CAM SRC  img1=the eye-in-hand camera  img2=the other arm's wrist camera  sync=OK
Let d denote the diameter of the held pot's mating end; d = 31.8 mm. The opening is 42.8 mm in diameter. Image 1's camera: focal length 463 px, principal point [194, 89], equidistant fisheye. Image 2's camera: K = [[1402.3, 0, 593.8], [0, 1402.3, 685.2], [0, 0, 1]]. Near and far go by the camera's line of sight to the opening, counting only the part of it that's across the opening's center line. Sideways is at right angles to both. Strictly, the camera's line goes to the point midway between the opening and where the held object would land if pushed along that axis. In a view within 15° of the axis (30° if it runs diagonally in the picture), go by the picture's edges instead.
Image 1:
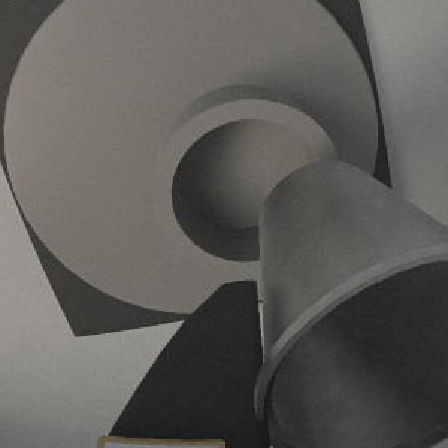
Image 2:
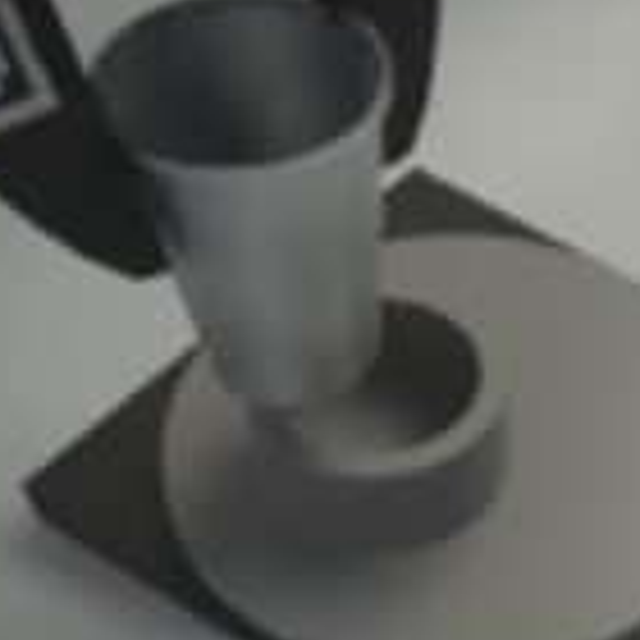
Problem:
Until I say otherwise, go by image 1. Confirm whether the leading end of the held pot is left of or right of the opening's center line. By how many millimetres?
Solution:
14.4 mm right
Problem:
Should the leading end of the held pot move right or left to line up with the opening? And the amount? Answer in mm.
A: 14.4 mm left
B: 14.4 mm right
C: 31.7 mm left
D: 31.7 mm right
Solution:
A
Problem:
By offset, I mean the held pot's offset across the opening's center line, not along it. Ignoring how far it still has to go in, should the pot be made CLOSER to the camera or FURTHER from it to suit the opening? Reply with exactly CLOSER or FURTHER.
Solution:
CLOSER
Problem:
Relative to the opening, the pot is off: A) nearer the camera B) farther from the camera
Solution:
B
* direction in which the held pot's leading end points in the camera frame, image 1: [0.00, -0.18, 0.98]
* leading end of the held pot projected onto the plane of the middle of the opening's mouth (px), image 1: [306, 194]
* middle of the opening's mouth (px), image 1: [249, 195]
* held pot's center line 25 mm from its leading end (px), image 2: [272, 234]
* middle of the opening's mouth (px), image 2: [375, 373]
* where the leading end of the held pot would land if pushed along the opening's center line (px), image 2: [305, 408]
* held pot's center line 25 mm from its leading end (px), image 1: [353, 276]
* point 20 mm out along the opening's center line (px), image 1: [259, 227]
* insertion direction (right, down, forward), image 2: [-0.04, 0.53, 0.85]
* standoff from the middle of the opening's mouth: 17.3 mm
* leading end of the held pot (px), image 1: [322, 221]
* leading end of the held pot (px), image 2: [293, 343]
